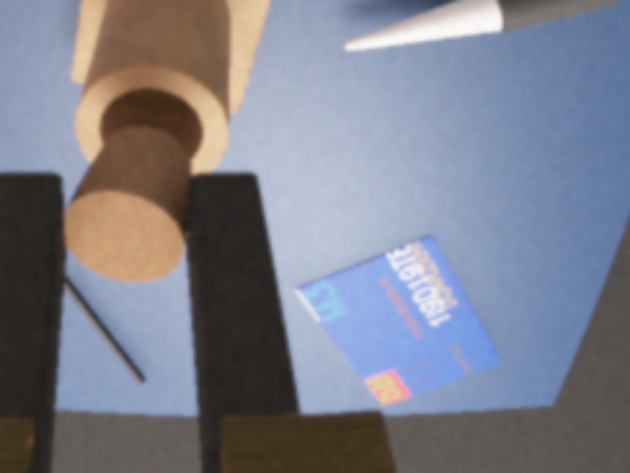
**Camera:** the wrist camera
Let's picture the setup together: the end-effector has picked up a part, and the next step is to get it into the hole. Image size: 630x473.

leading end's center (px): (146, 164)
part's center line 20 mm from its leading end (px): (125, 227)
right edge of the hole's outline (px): (203, 139)
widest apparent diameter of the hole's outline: 106 px
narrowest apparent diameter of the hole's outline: 84 px
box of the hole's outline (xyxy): [98, 88, 203, 172]
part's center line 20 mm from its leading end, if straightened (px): (136, 227)
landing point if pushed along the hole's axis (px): (151, 131)
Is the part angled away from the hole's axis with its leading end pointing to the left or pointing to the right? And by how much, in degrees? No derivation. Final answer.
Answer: right, 6°
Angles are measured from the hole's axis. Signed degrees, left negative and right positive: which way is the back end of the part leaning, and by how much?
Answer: -6°
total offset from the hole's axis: 0.0002 m
